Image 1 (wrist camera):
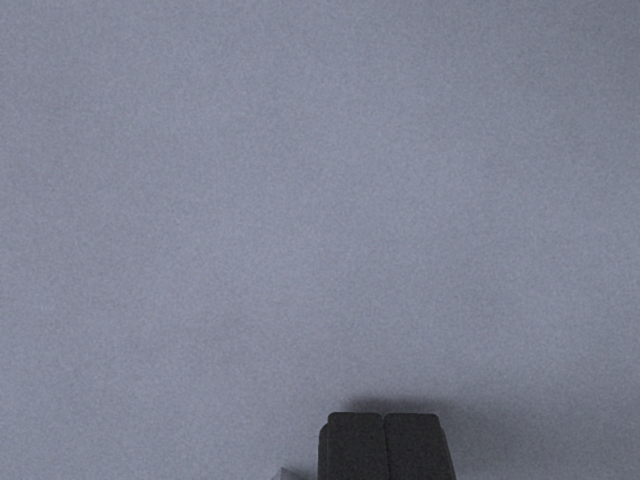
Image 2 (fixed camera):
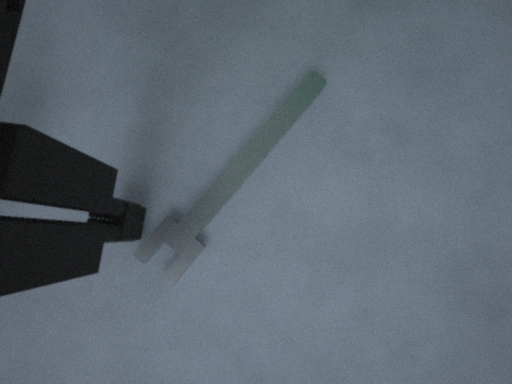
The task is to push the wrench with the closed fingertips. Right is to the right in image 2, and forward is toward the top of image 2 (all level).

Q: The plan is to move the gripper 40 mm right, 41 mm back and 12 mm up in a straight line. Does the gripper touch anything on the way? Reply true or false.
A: true
